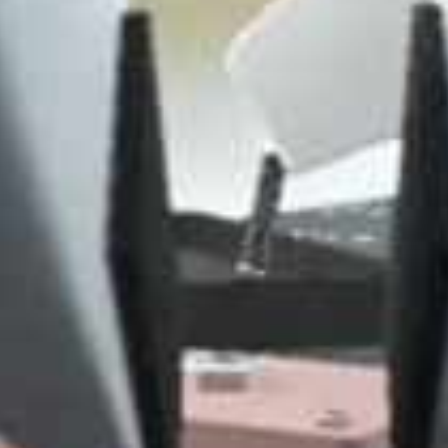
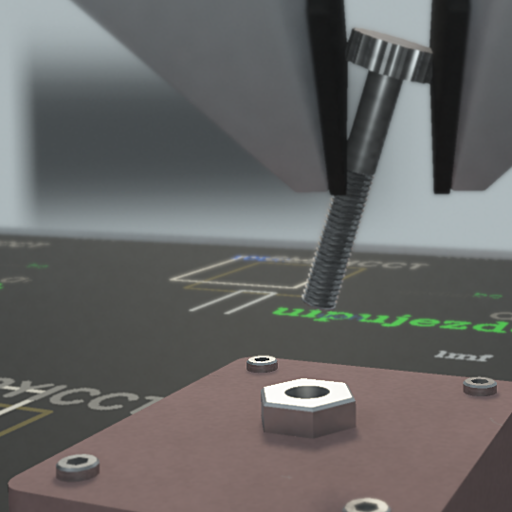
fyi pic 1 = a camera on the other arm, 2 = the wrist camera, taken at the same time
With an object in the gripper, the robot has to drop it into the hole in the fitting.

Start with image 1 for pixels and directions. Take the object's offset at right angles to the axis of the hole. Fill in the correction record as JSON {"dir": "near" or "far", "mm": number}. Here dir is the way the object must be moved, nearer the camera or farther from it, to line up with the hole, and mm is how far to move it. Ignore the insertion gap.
{"dir": "near", "mm": 1.2}

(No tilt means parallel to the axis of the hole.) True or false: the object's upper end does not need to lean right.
true

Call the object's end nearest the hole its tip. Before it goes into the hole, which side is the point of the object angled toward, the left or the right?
It's angled toward the left.

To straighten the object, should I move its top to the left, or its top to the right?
Top to the left

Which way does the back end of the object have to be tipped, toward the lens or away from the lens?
Toward the lens

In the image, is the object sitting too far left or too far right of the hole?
Right
